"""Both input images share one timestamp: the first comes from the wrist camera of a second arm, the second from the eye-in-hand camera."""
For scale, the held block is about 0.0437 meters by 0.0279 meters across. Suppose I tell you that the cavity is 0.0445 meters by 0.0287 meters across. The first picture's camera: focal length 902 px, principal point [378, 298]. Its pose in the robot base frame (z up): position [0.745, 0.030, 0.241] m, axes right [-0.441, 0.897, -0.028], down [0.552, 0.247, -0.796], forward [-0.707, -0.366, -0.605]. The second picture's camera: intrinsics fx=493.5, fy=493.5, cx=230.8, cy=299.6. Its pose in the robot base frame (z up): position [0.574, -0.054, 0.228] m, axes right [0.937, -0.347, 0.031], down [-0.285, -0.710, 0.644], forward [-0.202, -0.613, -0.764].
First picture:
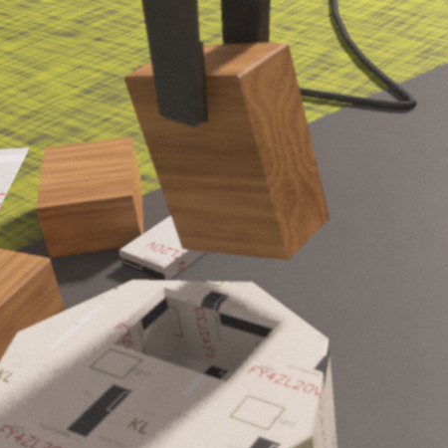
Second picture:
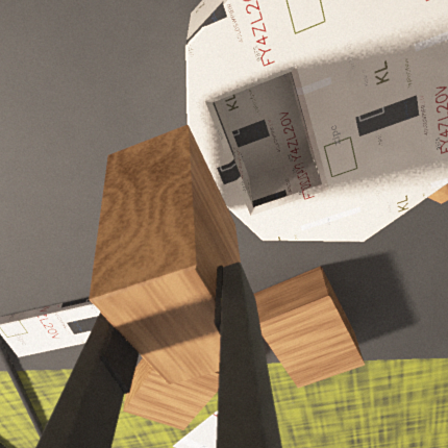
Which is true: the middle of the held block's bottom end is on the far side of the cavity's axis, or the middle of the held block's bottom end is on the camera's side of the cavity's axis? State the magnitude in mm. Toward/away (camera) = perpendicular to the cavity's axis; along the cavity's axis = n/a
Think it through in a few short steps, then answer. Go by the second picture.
The second picture: leading end at [176, 191], cavity at [271, 148]
The first picture: leading end at [256, 235], cavity at [193, 331]
Let g be the gap along the axis, d the offset away from the second picture's camera, and s the offset to the right in the second picture
s ≈ -34.5 mm
In the second picture it looks 5.7 mm out along the axis: 0.4 g + 0.89 d + 0.21 s = 5.7
In the first picture it looks 28.3 mm out along the axis: 0.79 g + 0.53 d - 0.3 s = 28.3
Solving: g = 18.6 mm, d = 6.2 mm
Answer: far side, 6.2 mm
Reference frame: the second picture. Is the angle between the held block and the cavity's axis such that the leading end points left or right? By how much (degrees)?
left, 3°
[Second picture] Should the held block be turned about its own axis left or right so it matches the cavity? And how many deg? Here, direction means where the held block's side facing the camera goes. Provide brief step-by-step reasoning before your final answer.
Across its leading end, its midline runs from [142, 203] to [212, 178]
Matched to the cavity, that would run from [142, 203] to [212, 178]
So it's rolled about 0°
Answer: 0°
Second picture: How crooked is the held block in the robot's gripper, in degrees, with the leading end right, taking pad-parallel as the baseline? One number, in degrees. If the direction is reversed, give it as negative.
0
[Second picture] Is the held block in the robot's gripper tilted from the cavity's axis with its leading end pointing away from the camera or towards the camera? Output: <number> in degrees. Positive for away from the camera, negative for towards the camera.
-9
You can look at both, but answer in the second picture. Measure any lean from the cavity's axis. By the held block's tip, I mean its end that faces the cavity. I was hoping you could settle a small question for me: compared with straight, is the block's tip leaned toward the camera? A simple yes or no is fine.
Yes
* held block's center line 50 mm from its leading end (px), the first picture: [216, 97]
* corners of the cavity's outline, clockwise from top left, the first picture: [111, 339], [164, 291], [273, 324], [225, 376]
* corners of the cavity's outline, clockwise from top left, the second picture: [212, 104], [292, 73], [323, 186], [253, 210]
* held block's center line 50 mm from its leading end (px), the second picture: [179, 300]
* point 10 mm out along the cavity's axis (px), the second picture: [273, 159]
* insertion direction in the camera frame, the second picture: [-0.03, -0.64, 0.76]
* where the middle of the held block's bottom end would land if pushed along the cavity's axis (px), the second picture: [179, 167]
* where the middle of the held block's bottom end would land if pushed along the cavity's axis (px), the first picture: [262, 279]
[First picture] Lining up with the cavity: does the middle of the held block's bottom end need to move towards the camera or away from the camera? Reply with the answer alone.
towards
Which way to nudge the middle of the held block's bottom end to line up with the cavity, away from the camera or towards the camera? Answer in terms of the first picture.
towards
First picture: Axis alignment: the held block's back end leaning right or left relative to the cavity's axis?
left
